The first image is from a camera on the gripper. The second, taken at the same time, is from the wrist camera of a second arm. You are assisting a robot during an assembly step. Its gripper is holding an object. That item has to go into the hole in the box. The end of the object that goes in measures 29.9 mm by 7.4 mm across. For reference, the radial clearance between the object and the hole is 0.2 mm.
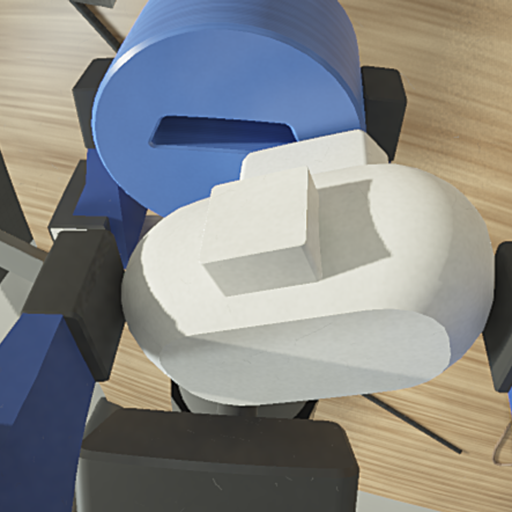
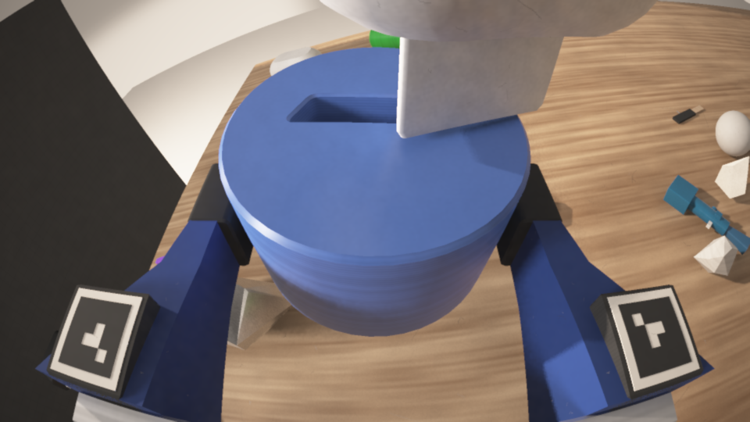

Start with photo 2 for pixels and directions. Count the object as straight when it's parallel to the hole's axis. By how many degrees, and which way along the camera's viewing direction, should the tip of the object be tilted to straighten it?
2° away from the camera

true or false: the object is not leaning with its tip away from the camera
true

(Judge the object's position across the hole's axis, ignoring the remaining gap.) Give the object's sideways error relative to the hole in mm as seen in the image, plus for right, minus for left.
+16.5 mm

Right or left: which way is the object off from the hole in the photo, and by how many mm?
Right, 16.5 mm

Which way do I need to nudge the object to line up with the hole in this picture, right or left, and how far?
Left, 16.5 mm

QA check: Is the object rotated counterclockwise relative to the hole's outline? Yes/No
Yes

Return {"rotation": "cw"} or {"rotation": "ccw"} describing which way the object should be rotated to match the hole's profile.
{"rotation": "cw"}

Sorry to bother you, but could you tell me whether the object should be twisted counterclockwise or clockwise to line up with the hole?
Clockwise
